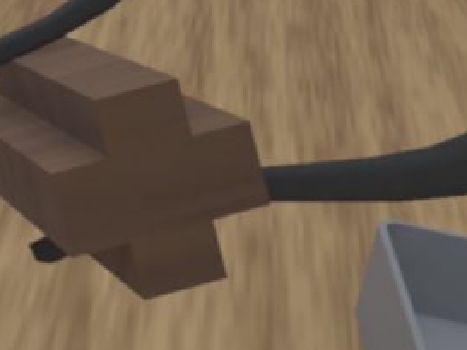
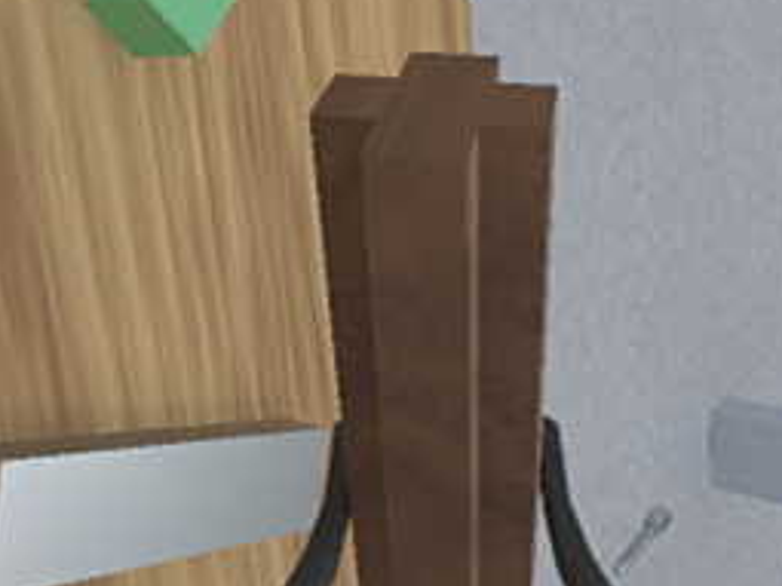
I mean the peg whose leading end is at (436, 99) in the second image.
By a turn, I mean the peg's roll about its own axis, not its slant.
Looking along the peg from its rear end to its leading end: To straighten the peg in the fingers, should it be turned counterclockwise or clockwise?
clockwise

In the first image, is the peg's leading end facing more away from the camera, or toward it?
toward

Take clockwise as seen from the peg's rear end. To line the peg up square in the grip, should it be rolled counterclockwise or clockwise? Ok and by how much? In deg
clockwise, 10 degrees
